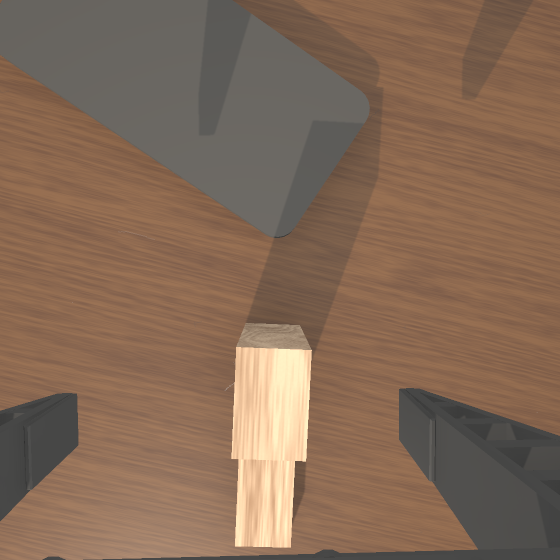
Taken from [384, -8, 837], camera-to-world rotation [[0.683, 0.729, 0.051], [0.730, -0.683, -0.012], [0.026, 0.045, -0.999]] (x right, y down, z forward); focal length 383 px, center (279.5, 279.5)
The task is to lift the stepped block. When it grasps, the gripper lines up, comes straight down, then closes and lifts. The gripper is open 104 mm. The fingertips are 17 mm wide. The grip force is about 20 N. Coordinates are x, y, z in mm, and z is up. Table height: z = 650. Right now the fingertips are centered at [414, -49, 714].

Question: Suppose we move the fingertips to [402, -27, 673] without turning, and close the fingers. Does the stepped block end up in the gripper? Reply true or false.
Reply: true

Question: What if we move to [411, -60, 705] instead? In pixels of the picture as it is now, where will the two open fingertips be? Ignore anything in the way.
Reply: [61, 421] and [360, 416]

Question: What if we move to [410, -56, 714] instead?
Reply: [54, 425] and [375, 419]
